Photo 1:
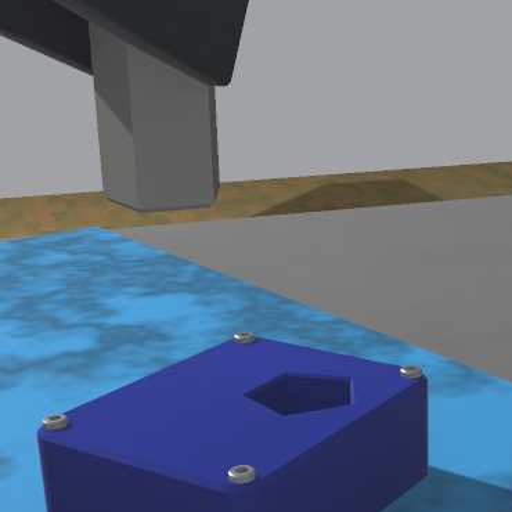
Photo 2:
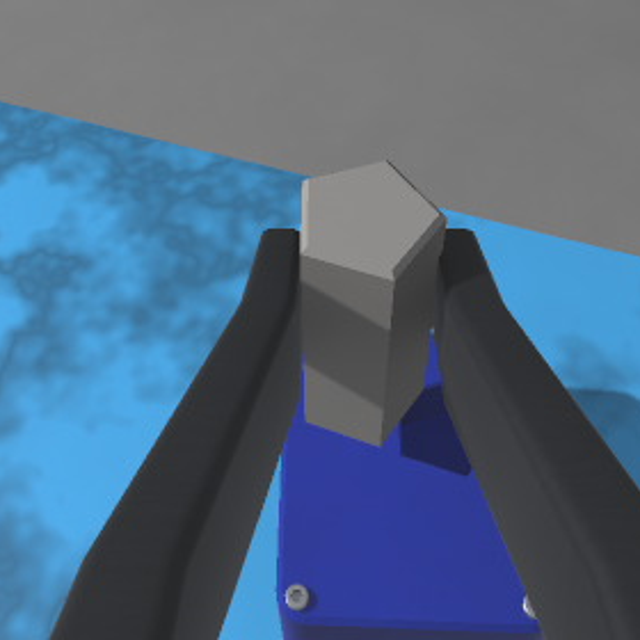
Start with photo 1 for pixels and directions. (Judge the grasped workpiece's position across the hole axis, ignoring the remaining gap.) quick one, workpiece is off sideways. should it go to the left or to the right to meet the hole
to the right

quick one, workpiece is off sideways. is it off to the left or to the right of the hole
to the left

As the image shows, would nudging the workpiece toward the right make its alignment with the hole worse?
No
